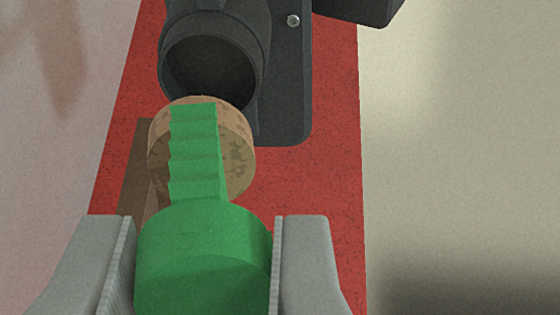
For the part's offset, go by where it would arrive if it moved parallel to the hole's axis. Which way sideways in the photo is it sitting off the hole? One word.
right
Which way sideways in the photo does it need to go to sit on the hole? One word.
left
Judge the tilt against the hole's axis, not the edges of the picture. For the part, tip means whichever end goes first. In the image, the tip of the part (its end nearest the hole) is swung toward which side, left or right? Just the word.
left
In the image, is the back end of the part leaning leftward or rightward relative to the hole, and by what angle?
Rightward, 8°
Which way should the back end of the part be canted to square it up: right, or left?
It should be canted left.
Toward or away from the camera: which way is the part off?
Toward the camera
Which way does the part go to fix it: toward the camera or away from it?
Away from the camera, 2.2 mm.
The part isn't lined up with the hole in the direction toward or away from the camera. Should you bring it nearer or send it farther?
Farther
